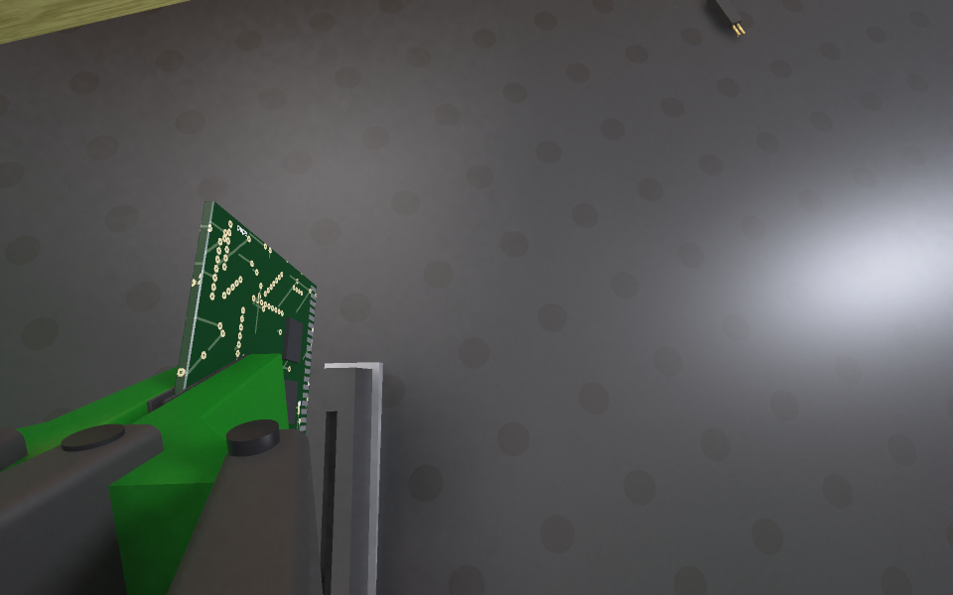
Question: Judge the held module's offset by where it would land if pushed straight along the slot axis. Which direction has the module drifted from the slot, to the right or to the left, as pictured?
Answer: It has drifted to the left.
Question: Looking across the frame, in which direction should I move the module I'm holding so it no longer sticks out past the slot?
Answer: To the right.
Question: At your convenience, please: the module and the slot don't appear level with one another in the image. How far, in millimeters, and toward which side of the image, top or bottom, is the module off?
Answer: Toward the top, 36.1 mm
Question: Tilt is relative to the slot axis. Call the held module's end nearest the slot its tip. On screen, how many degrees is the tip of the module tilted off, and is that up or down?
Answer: 4.9°, down
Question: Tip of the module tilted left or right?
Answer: Right
